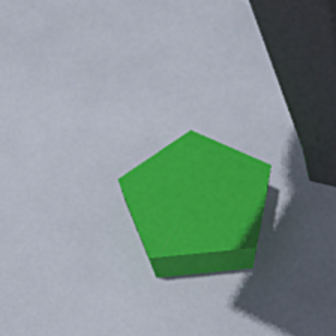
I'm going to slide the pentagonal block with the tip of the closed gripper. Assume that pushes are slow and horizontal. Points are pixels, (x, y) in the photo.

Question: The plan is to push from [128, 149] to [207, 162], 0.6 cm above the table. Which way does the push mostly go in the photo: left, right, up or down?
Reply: right

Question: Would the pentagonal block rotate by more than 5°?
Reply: Yes.
